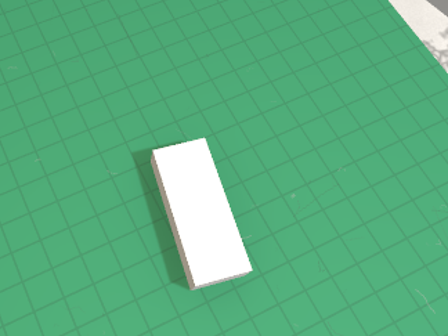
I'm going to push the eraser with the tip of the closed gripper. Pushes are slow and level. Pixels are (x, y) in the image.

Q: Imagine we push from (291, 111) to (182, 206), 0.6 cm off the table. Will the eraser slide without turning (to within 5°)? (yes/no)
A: no
